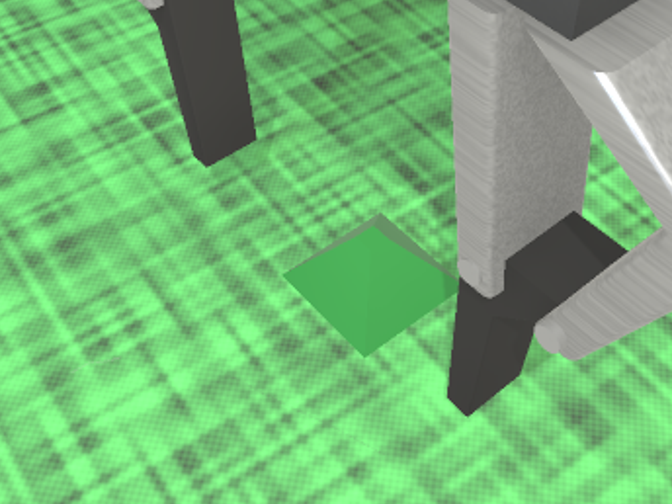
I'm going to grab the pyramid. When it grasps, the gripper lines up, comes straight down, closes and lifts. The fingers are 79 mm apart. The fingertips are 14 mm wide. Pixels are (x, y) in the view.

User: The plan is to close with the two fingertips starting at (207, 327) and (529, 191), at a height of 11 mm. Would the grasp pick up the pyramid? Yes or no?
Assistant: No
